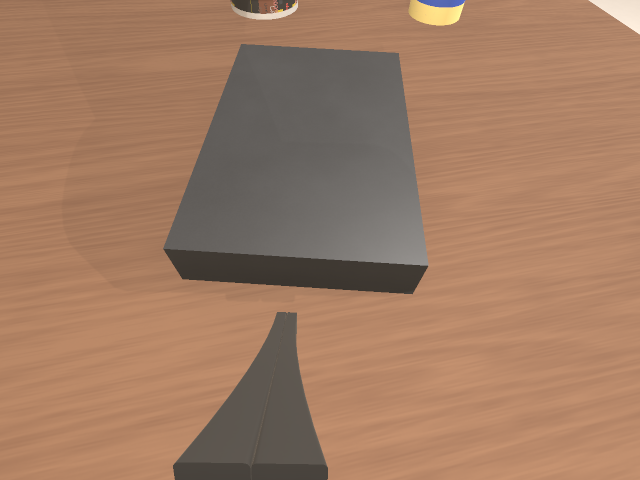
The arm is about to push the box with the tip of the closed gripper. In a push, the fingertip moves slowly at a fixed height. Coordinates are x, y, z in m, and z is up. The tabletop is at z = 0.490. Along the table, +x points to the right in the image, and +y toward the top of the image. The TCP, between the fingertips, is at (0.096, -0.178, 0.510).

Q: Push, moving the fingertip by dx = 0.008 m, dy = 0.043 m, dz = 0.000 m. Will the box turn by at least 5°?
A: No.
